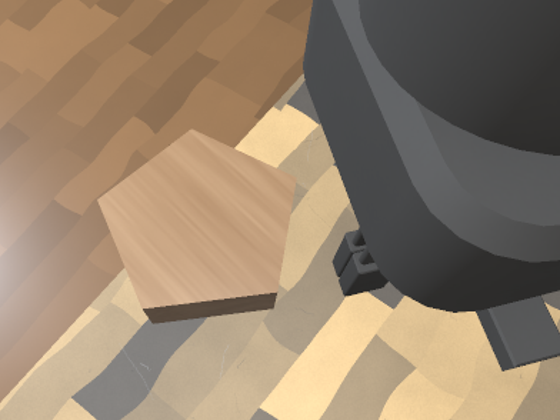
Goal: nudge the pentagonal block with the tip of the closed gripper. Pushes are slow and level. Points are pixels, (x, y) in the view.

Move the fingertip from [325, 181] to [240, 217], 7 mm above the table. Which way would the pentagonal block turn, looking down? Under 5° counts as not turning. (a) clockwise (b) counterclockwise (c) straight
c

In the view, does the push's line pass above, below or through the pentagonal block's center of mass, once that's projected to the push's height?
Through it

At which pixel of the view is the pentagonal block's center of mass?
[203, 229]

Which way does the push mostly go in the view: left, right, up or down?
left
